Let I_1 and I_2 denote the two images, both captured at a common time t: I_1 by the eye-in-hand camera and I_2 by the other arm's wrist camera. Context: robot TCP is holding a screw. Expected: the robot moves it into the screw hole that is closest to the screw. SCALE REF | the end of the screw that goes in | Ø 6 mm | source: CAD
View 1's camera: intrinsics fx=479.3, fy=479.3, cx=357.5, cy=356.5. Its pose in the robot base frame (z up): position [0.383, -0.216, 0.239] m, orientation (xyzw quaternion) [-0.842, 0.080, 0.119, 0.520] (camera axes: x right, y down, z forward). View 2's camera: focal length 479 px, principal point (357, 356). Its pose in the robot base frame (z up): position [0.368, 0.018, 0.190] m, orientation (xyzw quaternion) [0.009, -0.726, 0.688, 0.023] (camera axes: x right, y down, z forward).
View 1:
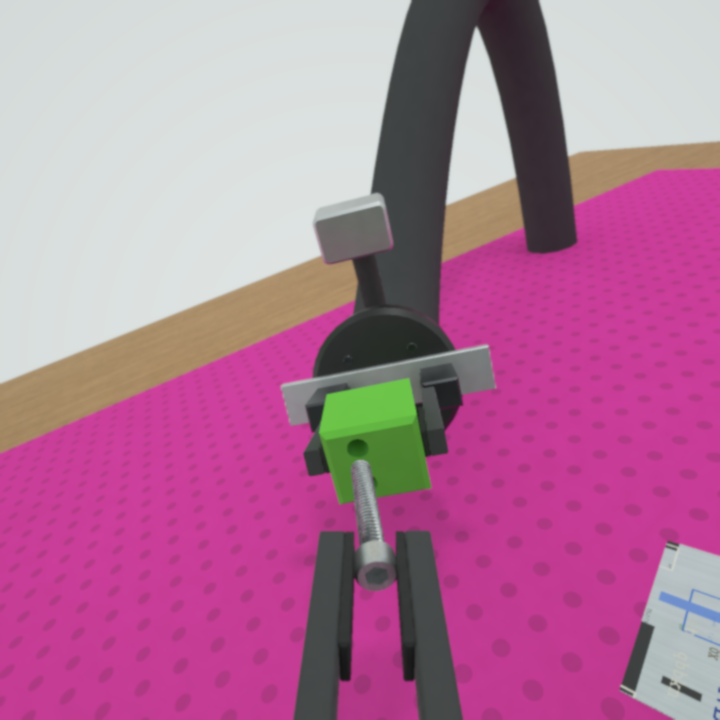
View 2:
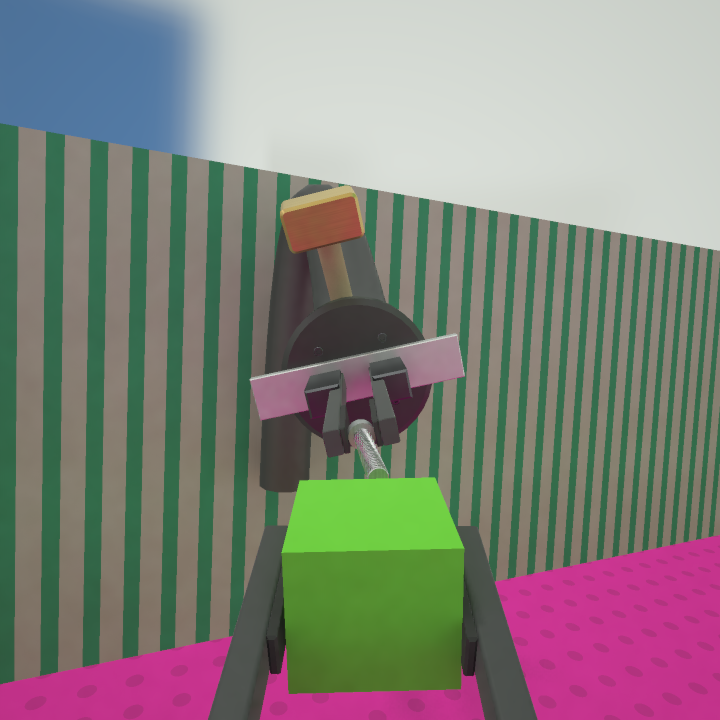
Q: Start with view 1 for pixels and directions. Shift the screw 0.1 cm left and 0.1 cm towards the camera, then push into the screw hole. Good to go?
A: Not yet. That move goes the wrong way. Swing the screw's tail end 6 degrees left, pivoting on its tip. Shift the screw 0.1 cm left and 0.1 cm away from the camera. Then guide it straight in.
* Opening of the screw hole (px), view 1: (357, 448)
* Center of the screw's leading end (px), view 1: (360, 468)
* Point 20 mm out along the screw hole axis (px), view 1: (356, 486)
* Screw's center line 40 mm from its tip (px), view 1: (376, 573)
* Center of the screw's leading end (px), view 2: (378, 478)
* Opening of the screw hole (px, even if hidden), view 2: (387, 503)
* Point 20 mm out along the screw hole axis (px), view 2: (381, 469)
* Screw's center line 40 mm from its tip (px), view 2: (360, 432)
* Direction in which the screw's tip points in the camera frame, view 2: [0.11, 0.15, -0.98]
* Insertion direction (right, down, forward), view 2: [0.01, 0.17, -0.99]
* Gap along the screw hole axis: 1.2 cm
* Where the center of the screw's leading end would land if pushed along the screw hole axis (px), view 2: (381, 500)
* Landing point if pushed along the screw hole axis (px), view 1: (361, 445)

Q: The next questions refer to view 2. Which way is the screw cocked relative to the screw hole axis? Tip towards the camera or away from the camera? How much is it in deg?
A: Towards, 1 degree
